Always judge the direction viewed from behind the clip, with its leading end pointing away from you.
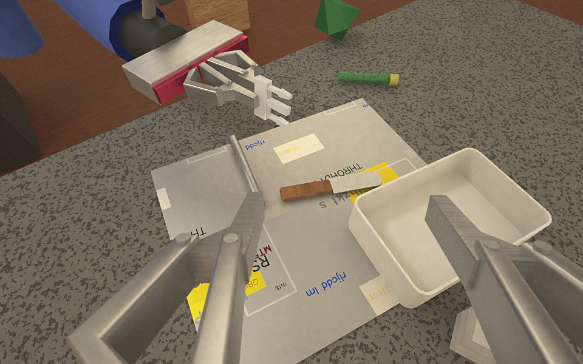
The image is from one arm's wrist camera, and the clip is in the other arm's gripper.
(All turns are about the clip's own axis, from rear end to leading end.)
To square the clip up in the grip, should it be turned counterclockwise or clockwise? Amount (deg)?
12° clockwise
